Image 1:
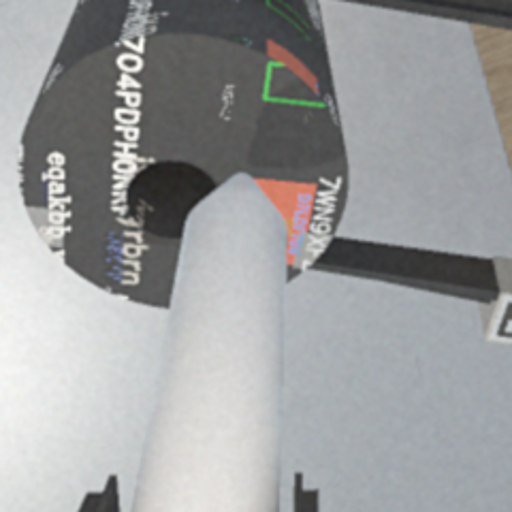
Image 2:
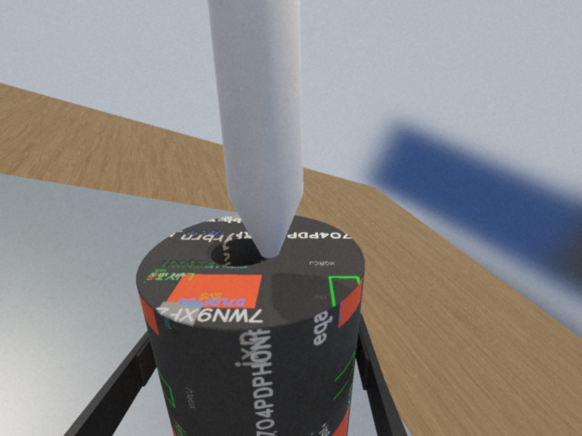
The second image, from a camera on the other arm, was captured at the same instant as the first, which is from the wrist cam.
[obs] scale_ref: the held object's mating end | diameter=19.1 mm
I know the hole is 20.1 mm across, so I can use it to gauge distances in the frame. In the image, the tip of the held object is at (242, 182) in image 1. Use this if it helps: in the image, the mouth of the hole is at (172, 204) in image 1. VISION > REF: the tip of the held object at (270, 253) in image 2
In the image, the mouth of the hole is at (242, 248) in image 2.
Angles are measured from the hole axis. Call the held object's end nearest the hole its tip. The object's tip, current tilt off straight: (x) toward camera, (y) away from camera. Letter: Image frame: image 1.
x
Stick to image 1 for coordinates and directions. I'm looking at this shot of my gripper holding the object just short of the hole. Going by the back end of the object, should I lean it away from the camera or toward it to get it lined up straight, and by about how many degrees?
Toward the camera, 2°
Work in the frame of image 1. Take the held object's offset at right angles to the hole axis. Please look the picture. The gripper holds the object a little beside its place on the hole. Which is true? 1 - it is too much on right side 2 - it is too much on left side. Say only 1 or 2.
1
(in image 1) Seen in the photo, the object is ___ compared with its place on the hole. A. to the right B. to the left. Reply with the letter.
A
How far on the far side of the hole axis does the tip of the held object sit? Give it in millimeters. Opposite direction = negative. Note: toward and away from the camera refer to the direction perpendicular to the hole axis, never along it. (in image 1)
-10.1
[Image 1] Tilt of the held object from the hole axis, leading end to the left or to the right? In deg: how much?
3° right
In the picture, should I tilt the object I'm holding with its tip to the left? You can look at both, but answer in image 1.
Yes
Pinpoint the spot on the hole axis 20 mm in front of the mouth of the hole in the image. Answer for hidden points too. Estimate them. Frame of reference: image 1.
(165, 262)
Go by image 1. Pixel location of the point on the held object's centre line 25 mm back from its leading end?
(233, 261)
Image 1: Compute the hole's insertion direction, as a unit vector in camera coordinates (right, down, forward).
[-0.06, -0.56, 0.83]
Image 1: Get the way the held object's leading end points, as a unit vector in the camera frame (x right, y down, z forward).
[-0.01, -0.58, 0.82]
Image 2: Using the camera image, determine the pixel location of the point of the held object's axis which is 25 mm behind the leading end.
(264, 162)
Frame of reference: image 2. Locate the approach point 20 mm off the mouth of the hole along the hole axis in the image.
(237, 189)
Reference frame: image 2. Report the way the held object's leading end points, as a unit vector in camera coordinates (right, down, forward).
[0.03, 0.94, 0.34]
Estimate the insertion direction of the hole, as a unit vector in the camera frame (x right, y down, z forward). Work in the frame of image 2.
[0.00, 0.92, 0.39]
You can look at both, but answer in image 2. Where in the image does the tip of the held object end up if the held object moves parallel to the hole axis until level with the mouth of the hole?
(270, 271)
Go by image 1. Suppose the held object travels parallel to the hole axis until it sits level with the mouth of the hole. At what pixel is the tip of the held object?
(242, 168)
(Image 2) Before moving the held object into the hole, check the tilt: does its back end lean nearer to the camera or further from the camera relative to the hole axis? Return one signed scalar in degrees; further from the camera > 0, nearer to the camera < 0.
3
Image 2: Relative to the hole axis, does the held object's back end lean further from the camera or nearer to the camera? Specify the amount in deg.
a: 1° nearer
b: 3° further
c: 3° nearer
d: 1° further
b
